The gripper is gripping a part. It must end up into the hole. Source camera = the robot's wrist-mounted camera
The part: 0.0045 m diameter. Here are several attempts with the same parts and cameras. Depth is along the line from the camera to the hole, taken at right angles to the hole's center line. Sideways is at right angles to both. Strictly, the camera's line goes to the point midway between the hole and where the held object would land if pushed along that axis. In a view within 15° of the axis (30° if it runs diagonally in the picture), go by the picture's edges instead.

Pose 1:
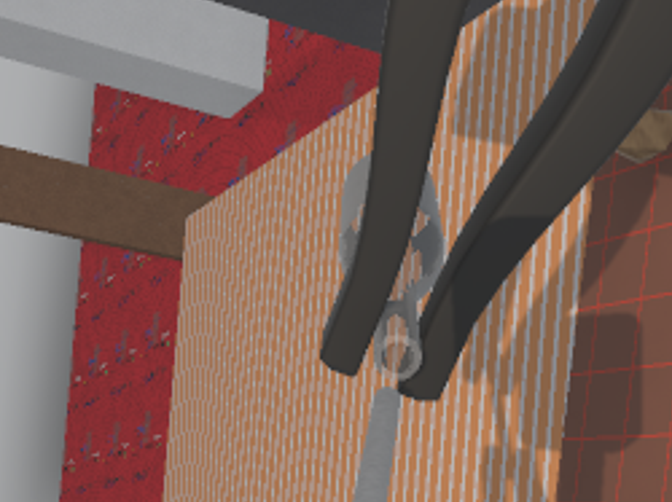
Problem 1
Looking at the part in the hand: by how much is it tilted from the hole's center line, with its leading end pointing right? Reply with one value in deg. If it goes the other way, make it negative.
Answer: 3

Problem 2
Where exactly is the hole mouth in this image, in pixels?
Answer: (397, 357)

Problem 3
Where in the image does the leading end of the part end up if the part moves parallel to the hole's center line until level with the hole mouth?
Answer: (386, 370)

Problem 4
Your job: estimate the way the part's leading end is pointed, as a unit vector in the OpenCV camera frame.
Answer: [0.08, -0.42, 0.90]

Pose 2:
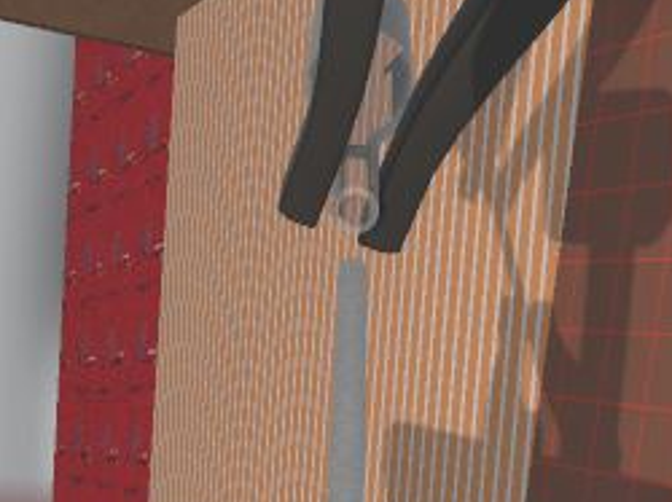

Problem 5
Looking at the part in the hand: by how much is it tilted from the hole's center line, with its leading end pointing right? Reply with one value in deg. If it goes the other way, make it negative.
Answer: 0

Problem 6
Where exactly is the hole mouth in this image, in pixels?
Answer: (354, 210)

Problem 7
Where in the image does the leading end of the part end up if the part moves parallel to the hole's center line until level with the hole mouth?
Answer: (354, 210)

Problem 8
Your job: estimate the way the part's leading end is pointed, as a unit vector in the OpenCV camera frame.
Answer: [0.02, -0.63, 0.78]

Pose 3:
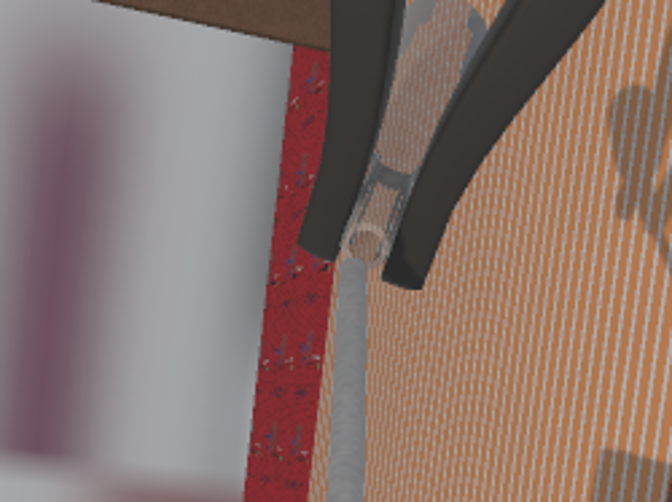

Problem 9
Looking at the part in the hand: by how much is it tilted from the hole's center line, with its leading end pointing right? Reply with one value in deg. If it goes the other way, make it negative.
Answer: -8

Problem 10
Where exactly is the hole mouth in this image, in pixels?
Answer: (365, 246)

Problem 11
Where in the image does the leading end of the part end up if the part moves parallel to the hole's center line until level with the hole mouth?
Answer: (365, 237)

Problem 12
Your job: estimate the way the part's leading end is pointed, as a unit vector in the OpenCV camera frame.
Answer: [0.02, -0.63, 0.78]

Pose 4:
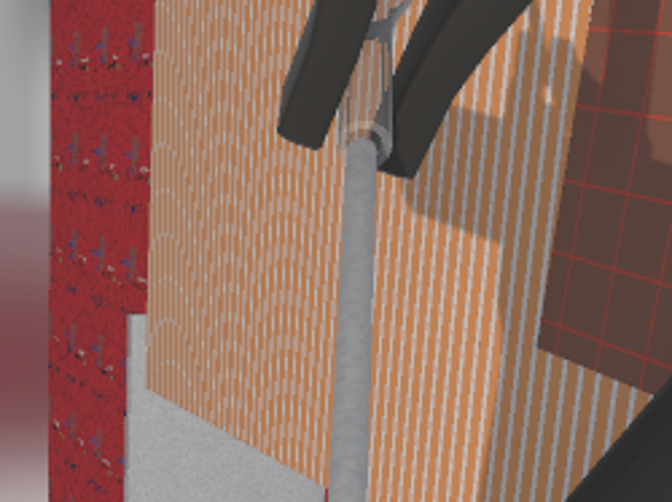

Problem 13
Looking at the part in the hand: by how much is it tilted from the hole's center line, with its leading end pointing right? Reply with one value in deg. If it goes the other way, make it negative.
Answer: 0

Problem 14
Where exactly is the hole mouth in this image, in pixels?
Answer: (364, 145)

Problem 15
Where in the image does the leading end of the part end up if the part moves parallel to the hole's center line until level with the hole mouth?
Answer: (362, 132)

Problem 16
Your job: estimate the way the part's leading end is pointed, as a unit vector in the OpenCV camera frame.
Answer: [0.03, -0.78, 0.62]

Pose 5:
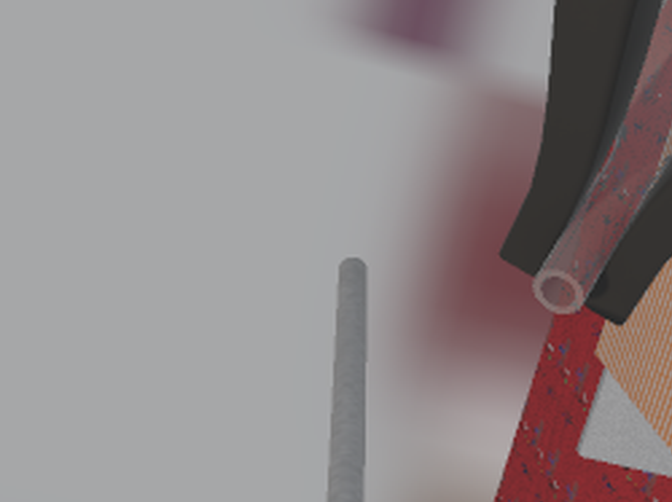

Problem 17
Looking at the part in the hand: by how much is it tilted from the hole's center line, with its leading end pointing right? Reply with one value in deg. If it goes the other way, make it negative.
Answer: -16

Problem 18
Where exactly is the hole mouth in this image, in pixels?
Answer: (558, 292)

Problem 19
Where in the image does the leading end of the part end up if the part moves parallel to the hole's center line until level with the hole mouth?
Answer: (376, 239)

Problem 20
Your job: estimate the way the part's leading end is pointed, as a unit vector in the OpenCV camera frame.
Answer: [0.02, -0.63, 0.78]

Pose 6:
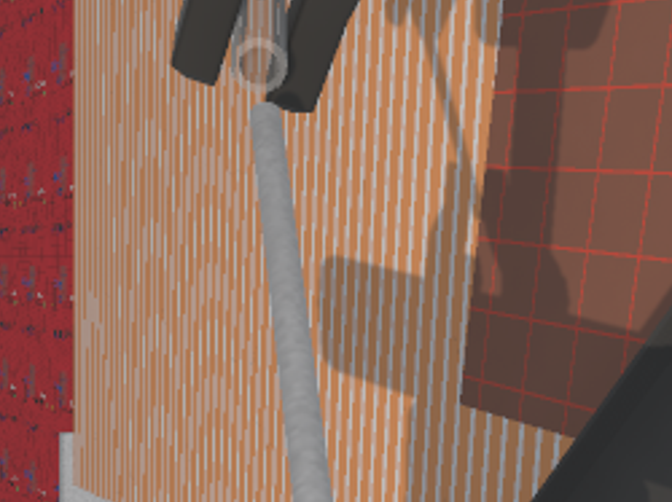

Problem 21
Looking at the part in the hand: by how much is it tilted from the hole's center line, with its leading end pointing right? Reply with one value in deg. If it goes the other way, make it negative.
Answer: -5

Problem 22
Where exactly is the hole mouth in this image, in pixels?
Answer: (258, 65)

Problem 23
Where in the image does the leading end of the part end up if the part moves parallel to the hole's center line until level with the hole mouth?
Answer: (265, 80)

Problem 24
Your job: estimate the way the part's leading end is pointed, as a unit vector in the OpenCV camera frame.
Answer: [-0.11, -0.82, 0.56]

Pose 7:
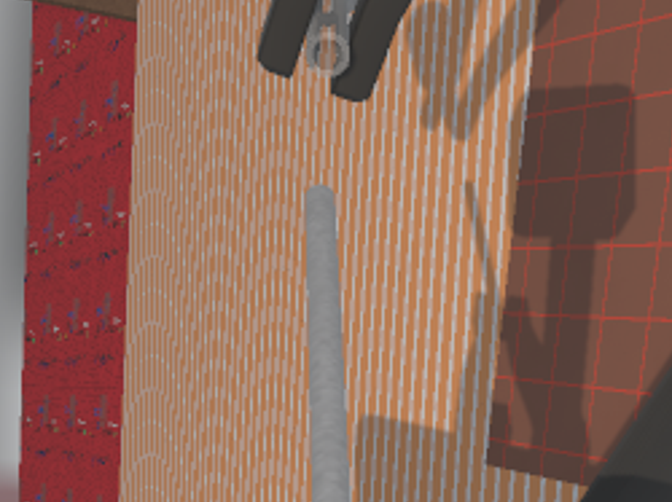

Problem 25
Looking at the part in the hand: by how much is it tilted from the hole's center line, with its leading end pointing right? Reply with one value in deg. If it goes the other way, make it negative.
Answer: -1

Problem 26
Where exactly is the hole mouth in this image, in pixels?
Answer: (327, 54)

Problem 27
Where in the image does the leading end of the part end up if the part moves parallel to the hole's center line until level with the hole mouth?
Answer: (321, 59)

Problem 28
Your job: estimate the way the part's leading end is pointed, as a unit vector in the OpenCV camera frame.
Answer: [-0.03, -0.73, 0.68]
